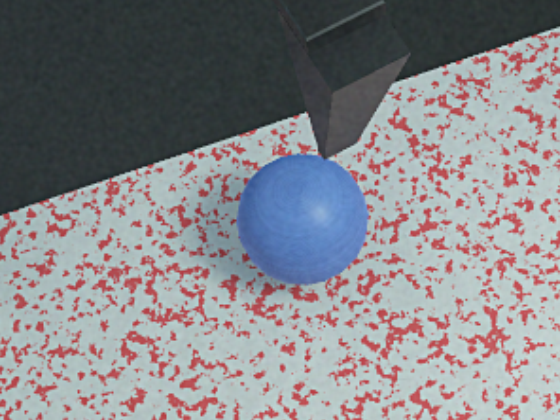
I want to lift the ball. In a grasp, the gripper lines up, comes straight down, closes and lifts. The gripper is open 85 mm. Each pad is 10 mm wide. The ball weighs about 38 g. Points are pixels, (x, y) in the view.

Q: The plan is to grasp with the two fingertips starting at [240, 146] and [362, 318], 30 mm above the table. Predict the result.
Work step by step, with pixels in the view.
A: Way in: clear.
The fingers overlap it by 19 mm from their tips.
Width at the pads: 47 mm
Once gripped, the pads press on it about 10° from head-on.
Weight: about 38 g
Center of mass: [302, 219], 4 mm horizontally from the middle of where it's gripped
The pads can hold that.
Answer: It's held firmly, and lifts cleanly.
